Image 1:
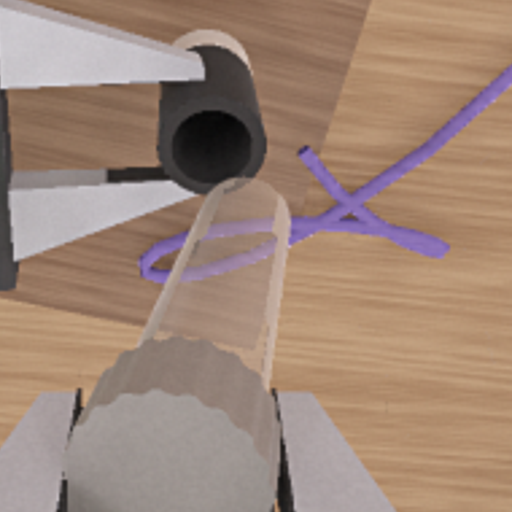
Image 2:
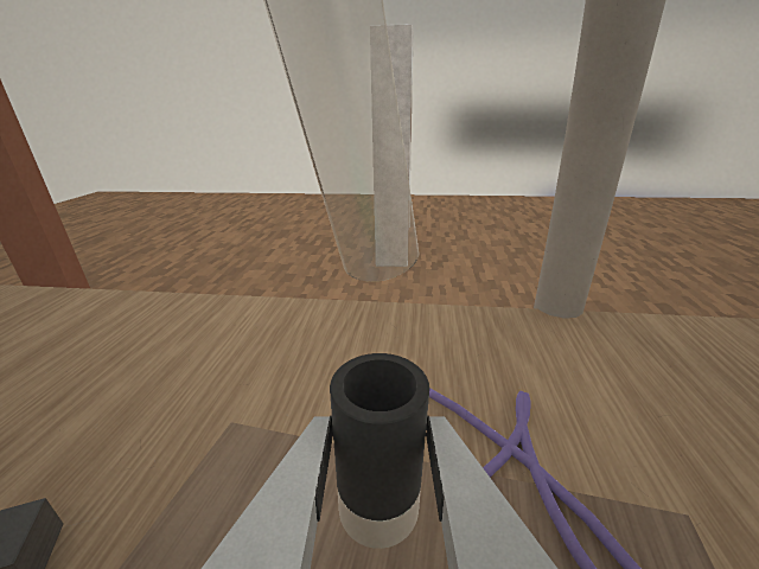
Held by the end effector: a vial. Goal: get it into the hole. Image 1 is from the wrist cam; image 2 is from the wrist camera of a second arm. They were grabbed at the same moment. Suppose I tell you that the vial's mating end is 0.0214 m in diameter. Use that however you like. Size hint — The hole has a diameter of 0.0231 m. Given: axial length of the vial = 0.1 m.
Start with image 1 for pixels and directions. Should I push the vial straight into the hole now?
Not yet. Tilt the vial's back end 8.6° right and 12.2° to the far side, pivoting on its tip. Shift the vial 7 mm left and 1 mm to the near side. Then push it straight in.
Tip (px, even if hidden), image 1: (245, 219)
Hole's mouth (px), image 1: (211, 147)
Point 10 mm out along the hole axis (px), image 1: (213, 163)
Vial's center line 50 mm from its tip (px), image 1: (218, 311)
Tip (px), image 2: (381, 260)
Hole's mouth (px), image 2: (379, 383)
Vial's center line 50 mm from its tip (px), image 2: (335, 53)
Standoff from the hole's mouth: 39 mm
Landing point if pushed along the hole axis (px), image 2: (380, 369)
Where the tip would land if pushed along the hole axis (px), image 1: (235, 148)
